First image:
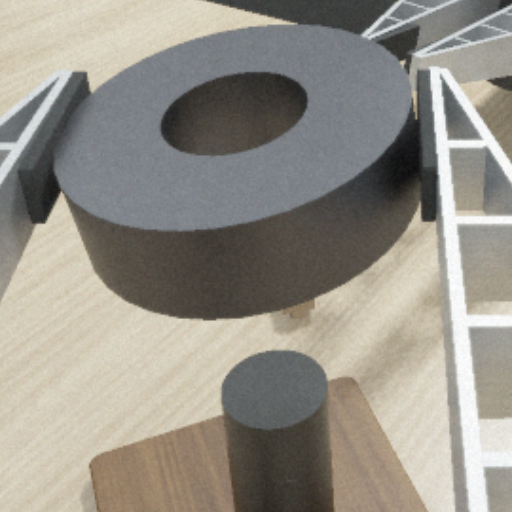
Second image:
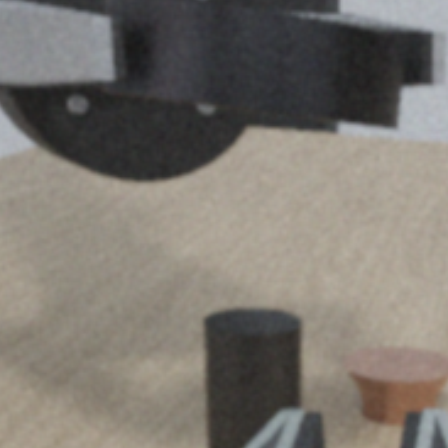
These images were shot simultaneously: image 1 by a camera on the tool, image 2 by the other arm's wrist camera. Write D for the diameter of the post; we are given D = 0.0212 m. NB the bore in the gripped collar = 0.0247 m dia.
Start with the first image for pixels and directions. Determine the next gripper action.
Tilt the gripped collar's tail end 7.5 deg right and 4.0 deg away from the camera, pivoting on its bottom. Then push it straight on.
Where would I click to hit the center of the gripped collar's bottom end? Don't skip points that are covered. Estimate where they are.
(256, 195)
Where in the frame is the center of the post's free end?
(274, 387)
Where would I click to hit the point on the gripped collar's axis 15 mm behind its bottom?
(238, 125)
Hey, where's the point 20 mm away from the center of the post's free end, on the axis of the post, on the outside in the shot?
(267, 308)
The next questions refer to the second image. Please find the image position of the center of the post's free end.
(253, 320)
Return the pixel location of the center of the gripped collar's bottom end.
(253, 111)
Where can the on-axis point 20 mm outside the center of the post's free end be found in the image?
(252, 230)
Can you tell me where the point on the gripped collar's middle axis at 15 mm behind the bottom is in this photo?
(259, 36)
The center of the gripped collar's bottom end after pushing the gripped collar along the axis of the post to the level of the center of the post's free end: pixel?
(256, 321)
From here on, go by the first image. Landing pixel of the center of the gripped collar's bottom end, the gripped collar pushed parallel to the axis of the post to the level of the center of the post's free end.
(272, 384)
